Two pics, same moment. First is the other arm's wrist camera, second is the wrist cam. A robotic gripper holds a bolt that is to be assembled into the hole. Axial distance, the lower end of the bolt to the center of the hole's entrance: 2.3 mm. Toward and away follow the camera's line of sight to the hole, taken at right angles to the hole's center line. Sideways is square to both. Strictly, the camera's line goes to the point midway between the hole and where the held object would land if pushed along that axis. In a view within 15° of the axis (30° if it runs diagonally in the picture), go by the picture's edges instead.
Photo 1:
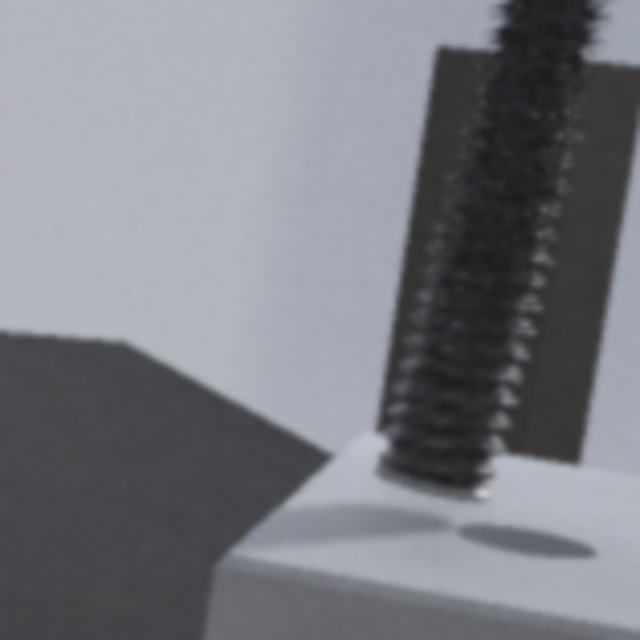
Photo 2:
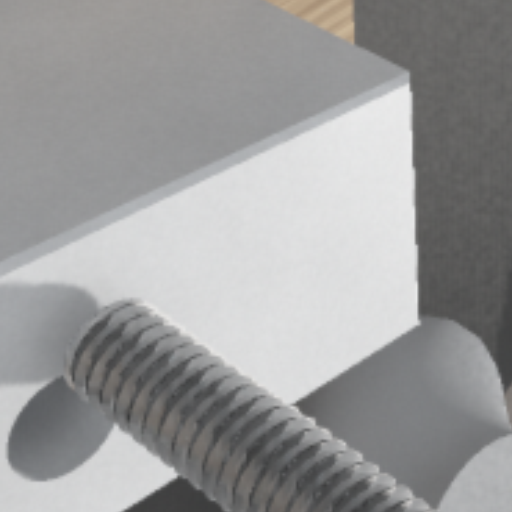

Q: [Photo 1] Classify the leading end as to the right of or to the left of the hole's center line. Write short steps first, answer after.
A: Leading end at [431, 487], hole at [525, 541]
Gap along the axis ≈ 2.3 mm
Pushed straight in, it lands at [426, 514]
Its miss has a component of 101.3 px left
Scale that way ≈ 12.85 px/mm
Offset = 101.3 / 12.85 = 7.9 mm
So: left
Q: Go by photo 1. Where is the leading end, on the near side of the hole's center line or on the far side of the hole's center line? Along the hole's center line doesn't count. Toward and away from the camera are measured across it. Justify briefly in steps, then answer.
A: Photo 1: leading end at [431, 487], hole at [525, 541]
Photo 2: leading end at [108, 344], hole at [65, 425]
Let g be the gap along the axis, d the offset away from photo 1's camera, and s the offset to the right in photo 1
s ≈ -7.9 mm
In photo 1 it looks 3.1 mm out along the axis: 0.98 g + 0.18 d = 3.1
In photo 2 it looks -7.4 mm across the axis (down is positive): -0.91 d + 0.4 s = -7.4
Solving: g = 2.3 mm, d = 4.7 mm
So: far side
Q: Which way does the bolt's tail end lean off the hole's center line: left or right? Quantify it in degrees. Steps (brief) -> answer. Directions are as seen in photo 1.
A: Leading end at [431, 487]
30 mm back along its center line: [521, 126]
If it were straight, that would be at [490, 122]
The difference has a component of 31.2 px right
At about 13.0 px/mm, that's 31.2 / 13.0 = 2.4 mm
Its tail end leans asin(2.4 / 30) = 5° that way, so its leading end points left
So: right, 5 degrees
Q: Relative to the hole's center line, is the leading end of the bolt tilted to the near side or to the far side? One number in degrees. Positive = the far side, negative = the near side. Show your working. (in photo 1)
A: If it were straight, the bolt would be seen about 80° from end-on
It's seen about 82° from end-on
Its tail end leans 82 - 80 = 2° to the far side, so its leading end points to the near side
So: -2
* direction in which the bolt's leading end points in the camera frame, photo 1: [-0.19, 0.96, 0.18]
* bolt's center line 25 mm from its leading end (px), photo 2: [293, 482]
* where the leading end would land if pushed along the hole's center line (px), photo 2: [93, 333]
